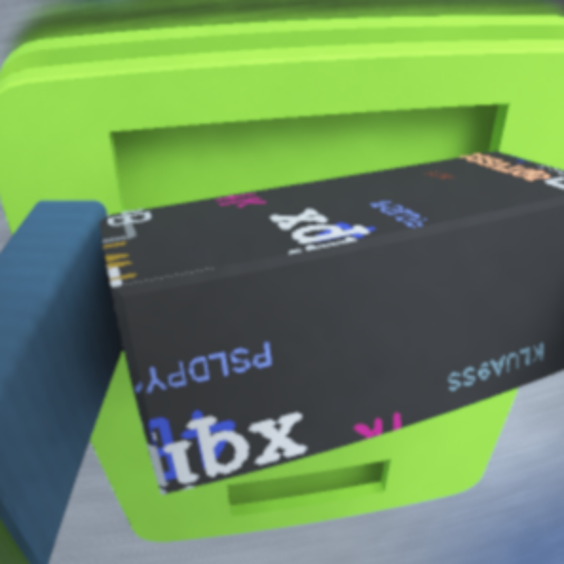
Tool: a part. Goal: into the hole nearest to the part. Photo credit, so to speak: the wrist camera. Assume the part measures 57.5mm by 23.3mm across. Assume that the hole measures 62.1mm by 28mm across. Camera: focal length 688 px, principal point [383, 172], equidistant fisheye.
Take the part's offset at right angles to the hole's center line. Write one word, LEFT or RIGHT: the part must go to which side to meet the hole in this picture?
RIGHT

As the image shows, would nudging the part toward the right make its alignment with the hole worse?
No

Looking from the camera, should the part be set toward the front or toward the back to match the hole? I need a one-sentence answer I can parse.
It should be set toward the back.

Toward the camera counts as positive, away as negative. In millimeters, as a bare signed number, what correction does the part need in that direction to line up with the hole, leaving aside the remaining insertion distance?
-2

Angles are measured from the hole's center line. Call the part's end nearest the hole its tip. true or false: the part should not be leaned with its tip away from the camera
true

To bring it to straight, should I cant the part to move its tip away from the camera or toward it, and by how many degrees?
Tip toward the camera, 21°

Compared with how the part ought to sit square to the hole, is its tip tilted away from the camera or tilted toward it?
Away from the camera

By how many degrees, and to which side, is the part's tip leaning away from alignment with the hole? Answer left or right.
15 degrees, left
